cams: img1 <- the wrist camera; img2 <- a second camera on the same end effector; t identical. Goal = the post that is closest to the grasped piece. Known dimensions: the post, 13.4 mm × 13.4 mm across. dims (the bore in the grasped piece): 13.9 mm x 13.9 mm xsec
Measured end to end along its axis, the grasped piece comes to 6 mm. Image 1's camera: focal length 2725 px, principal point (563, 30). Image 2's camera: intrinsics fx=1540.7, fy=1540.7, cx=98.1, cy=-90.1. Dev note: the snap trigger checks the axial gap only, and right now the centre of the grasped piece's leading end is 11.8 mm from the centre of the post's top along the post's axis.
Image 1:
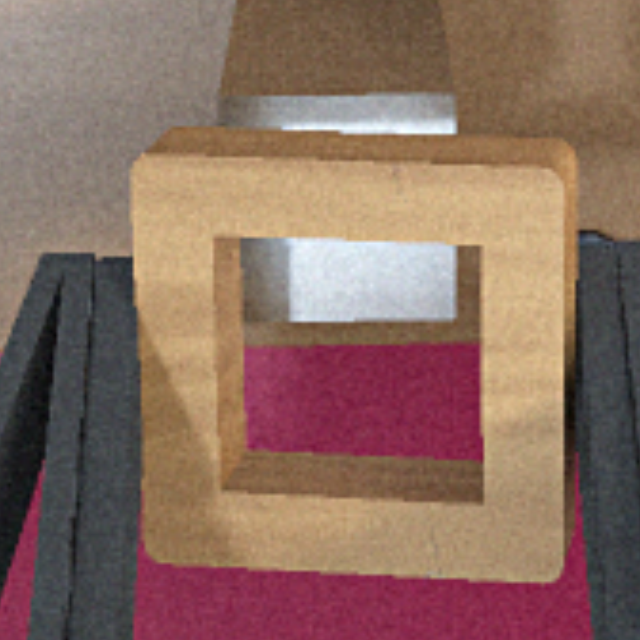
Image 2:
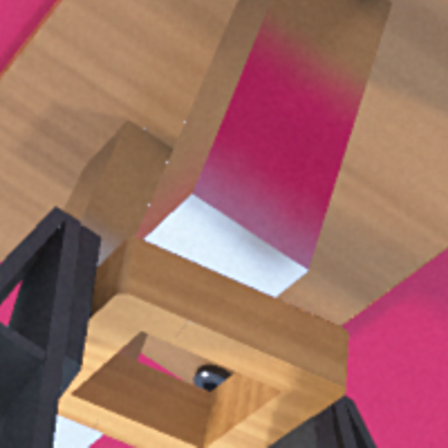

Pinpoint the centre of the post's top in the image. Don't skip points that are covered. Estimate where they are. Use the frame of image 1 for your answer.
(338, 209)
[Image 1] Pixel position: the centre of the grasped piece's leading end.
(369, 332)
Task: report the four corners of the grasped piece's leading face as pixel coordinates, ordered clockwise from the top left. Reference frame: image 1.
(160, 123), (577, 137), (576, 538), (173, 518)
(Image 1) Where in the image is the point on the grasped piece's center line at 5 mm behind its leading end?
(351, 365)
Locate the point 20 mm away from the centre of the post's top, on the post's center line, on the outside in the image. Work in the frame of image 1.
(337, 322)
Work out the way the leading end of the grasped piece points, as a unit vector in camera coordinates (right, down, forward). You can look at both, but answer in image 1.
[0.12, -0.22, 0.97]
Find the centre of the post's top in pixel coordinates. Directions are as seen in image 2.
(215, 262)
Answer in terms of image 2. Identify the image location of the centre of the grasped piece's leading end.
(182, 334)
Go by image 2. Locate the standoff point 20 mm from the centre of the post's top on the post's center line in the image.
(151, 433)
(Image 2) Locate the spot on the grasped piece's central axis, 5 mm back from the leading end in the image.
(175, 384)
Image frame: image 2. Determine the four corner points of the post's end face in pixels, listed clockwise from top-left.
(127, 255), (192, 193), (308, 270), (236, 327)
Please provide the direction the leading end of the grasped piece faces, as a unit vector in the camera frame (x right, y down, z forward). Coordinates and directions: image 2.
[0.17, -0.68, 0.71]
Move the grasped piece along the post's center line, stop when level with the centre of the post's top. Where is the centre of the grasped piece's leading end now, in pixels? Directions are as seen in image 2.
(218, 238)
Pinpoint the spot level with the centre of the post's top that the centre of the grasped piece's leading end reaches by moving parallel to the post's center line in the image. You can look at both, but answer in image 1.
(368, 265)
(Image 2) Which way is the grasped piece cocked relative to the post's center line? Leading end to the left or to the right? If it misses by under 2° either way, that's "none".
left
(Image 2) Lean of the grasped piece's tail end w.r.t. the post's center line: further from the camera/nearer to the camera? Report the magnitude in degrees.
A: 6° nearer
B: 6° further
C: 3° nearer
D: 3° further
D
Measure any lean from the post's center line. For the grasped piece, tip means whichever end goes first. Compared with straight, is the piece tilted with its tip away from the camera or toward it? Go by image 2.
It's tilted with its tip toward the camera.
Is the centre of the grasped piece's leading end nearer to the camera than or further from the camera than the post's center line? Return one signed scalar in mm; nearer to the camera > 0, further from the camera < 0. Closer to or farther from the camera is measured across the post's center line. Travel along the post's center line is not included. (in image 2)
4
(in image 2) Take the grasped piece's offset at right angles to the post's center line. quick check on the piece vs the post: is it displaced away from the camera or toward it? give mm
toward the camera, 4 mm
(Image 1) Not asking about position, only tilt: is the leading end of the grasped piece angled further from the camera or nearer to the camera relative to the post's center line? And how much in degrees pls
0°
